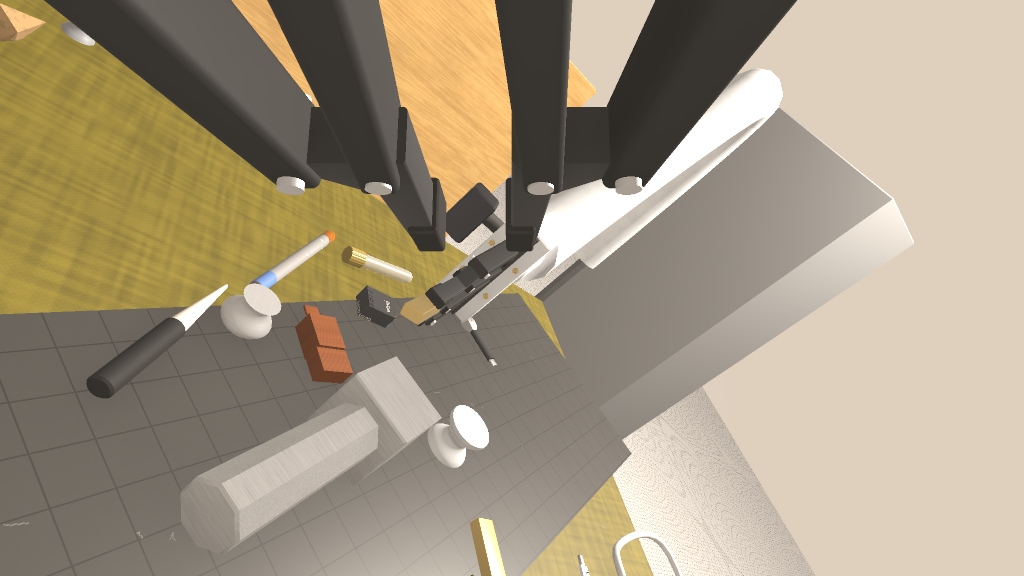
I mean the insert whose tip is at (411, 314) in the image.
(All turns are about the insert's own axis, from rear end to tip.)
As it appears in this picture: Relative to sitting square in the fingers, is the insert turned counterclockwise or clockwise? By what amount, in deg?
counterclockwise, 19.8°
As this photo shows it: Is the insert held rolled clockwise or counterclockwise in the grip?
counterclockwise
